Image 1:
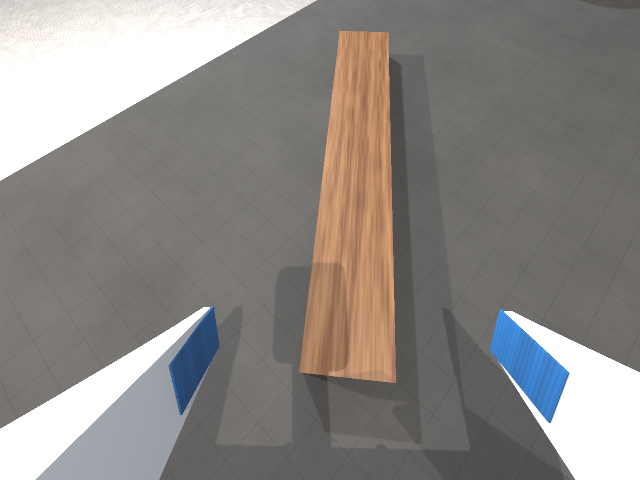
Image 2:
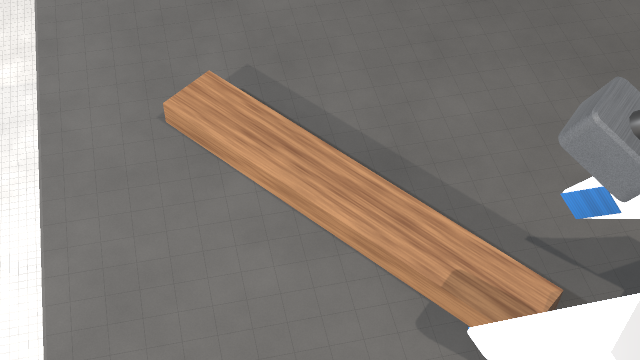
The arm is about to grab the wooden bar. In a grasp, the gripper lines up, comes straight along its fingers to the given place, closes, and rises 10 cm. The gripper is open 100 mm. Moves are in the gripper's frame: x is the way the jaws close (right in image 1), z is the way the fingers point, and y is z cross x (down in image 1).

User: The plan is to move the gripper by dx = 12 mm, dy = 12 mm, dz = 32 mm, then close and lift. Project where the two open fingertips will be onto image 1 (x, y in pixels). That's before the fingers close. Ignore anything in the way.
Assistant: (269, 306) and (475, 308)

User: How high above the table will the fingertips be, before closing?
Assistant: 11 mm

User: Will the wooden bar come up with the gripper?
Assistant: Yes.

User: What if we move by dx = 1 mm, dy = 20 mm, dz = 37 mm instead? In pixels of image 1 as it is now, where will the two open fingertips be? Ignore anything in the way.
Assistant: (251, 315) and (446, 317)

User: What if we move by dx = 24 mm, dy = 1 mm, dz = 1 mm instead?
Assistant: (283, 327) and (560, 331)

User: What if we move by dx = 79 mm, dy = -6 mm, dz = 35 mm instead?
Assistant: (408, 271) and (624, 273)
